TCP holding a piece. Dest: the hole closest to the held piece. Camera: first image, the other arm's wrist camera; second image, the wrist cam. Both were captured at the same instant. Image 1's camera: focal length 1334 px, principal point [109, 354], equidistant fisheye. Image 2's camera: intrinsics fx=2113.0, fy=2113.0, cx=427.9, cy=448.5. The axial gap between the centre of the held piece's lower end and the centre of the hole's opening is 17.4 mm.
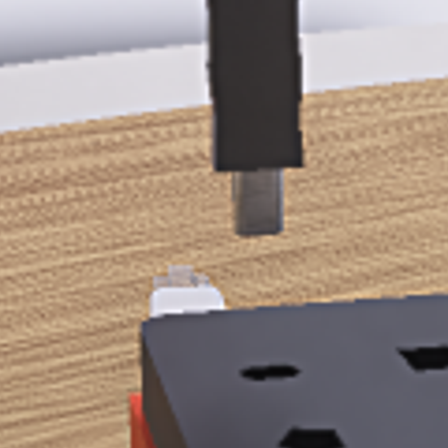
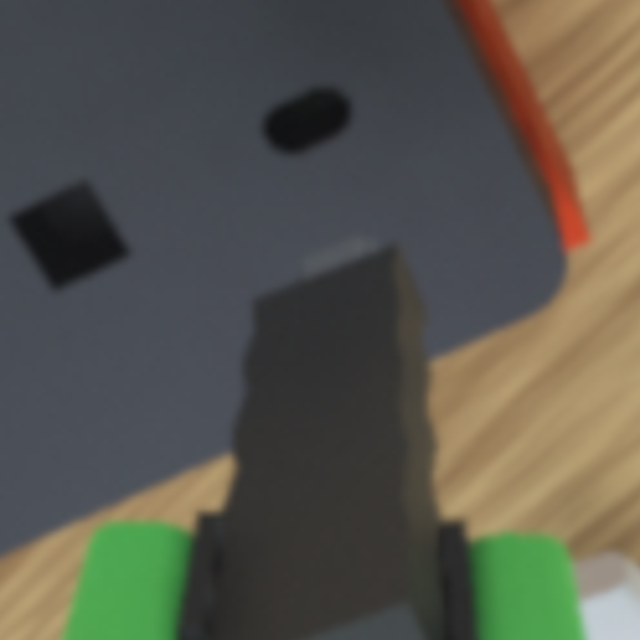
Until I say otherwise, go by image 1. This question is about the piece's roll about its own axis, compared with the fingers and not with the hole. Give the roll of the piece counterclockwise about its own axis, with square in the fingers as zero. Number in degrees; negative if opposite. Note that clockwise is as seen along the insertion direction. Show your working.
Across its tip, its midline runs from [233, 233] to [283, 229]
Square in the fingers, that would run from [234, 229] to [283, 233]
So it's rolled about 25° counterclockwise
Final answer: 25
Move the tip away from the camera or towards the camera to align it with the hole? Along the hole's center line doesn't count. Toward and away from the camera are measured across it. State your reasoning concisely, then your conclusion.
Image 1: tip at [258, 231], hole at [269, 372]
Image 2: tip at [340, 265], hole at [307, 121]
Let g be the gap along the axis, d the offset away from image 1's camera, and s the offset to the right in image 1
s ≈ -1.5 mm
In image 1 it looks 18.4 mm out along the axis: 0.92 g + 0.39 d = 18.4
In image 2 it looks 10.7 mm out along the axis: 0.33 g + 0.9 d + 0.3 s = 10.7
Solving: g = 17.5 mm, d = 6.0 mm
Final answer: towards
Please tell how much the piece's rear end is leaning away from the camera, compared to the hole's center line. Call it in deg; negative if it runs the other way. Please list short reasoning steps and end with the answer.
If it were straight, the piece would be seen about 73° from end-on
It's seen about 68° from end-on
Its rear end leans 73 - 68 = 5° towards the camera, so its tip points away from the camera
Final answer: -5
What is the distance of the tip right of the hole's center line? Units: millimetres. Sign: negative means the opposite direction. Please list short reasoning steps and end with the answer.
Tip at [258, 231], hole at [269, 372]
Gap along the axis ≈ 17.4 mm
Pushed straight in, it lands at [258, 354]
Its miss has a component of 11.4 px left
Scale that way ≈ 7.46 px/mm
Offset = 11.4 / 7.46 = 1.5 mm
Final answer: -1.5
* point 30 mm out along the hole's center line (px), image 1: [270, 149]
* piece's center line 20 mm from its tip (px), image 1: [254, 84]
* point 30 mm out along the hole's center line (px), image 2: [296, 261]
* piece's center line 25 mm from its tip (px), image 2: [337, 382]
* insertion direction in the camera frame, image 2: [-0.03, -0.47, 0.88]
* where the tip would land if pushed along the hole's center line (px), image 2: [343, 185]
